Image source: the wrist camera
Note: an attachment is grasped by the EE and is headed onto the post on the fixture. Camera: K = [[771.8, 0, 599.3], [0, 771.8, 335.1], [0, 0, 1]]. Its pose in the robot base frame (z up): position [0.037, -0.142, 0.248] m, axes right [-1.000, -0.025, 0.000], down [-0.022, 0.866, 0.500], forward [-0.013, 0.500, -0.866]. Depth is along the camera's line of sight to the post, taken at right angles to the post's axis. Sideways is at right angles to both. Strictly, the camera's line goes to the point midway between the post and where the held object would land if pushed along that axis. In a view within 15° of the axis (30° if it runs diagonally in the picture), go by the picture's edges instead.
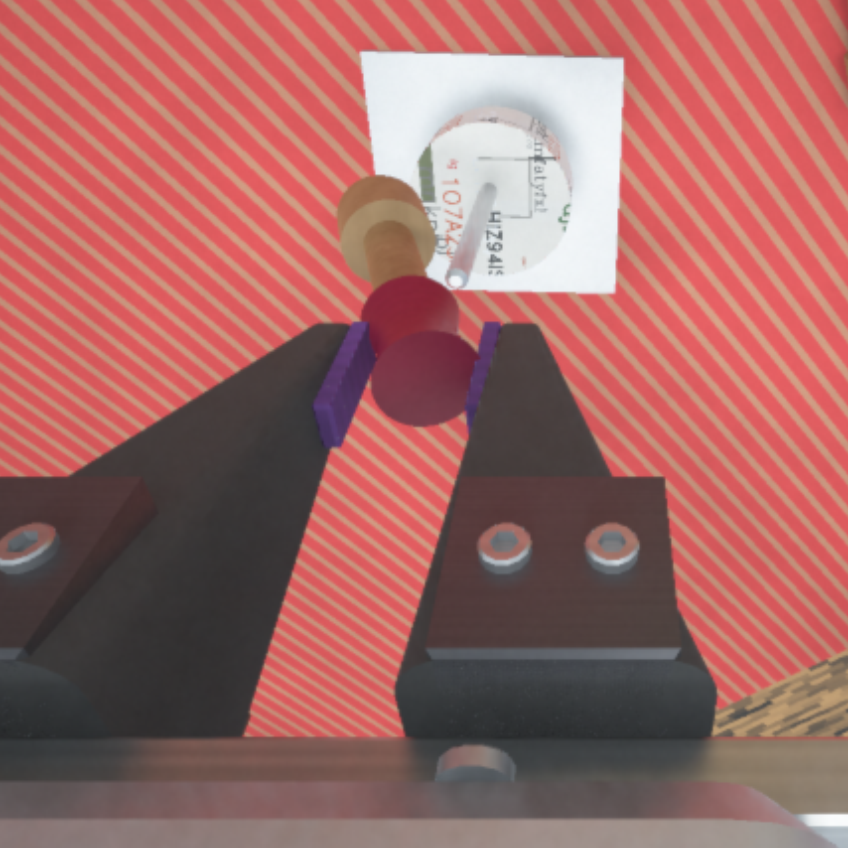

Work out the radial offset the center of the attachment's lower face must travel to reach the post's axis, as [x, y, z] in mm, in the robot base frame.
[-10.9, 22.0, 0.0]

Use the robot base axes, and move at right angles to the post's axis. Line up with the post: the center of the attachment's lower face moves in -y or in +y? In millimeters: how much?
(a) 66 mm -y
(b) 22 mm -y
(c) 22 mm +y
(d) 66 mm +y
c

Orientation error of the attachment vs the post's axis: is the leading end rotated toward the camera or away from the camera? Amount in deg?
10 degrees away

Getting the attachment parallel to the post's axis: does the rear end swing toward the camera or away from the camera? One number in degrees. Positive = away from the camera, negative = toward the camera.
10

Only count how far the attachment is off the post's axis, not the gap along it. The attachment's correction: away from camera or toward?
Away from the camera.

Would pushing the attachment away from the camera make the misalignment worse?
No

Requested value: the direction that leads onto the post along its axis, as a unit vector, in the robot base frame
[0.00, 0.00, -1.00]

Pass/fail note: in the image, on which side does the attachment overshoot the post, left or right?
Left

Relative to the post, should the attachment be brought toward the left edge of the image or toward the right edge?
It should be brought toward the right edge.

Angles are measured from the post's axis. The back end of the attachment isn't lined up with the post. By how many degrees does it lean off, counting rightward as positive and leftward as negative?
+16°

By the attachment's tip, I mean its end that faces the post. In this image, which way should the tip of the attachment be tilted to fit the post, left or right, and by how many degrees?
Right, 16 degrees
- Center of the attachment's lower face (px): [381, 215]
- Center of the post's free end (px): [455, 281]
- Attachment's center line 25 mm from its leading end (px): [395, 264]
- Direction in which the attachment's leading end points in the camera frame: [-0.33, -0.46, 0.82]
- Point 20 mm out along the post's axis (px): [440, 323]
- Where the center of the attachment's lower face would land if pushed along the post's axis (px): [398, 189]
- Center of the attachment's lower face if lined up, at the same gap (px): [444, 313]
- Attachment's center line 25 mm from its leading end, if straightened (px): [345, 268]
